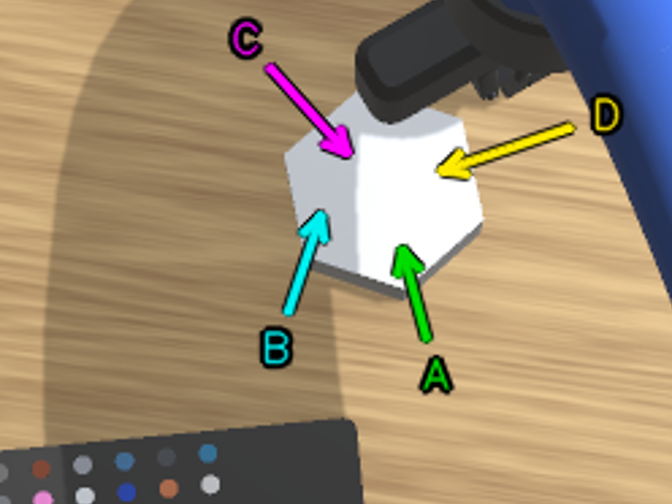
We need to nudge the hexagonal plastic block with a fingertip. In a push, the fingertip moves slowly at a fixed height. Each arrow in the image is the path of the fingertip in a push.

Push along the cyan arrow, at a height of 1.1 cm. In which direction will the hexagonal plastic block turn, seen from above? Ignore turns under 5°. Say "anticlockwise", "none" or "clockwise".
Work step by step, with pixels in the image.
The push goes from (288, 311) to (320, 215).
In the image, it goes mostly up.
The center of mass is at (383, 194).
The push's line passes left of the center of mass.
Pushing up, left of the center of mass, turns it clockwise.
Answer: clockwise
